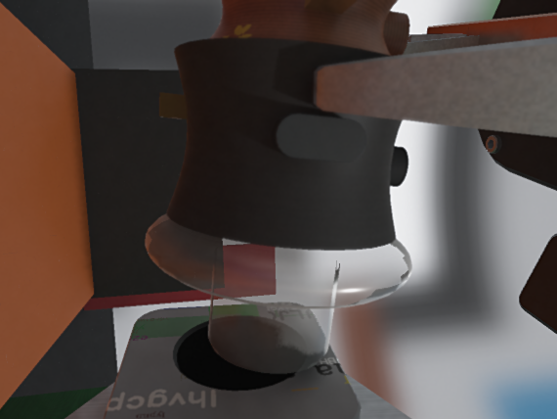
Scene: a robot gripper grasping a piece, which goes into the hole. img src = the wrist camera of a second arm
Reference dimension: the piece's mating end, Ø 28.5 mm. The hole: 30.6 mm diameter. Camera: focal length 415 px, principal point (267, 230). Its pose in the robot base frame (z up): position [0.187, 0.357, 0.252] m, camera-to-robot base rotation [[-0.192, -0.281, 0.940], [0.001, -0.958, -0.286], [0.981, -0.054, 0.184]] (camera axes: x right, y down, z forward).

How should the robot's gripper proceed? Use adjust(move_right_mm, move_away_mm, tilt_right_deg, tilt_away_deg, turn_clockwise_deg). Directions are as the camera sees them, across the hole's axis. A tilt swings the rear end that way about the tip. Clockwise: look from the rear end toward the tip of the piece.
adjust(-6.5, 1.3, -5, -4, 0)
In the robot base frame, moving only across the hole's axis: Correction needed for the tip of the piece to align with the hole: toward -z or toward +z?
-z
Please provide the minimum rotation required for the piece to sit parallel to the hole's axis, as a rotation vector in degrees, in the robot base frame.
[-6, 0, 3]
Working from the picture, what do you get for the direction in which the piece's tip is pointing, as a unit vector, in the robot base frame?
[-0.05, -0.99, -0.11]
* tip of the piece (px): (267, 341)
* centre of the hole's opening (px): (240, 347)
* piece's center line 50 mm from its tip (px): (291, 126)
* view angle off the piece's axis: 62.5°
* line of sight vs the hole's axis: 57.8°
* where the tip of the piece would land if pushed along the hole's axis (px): (267, 350)
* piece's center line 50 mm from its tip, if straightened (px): (270, 125)
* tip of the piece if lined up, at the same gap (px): (240, 338)
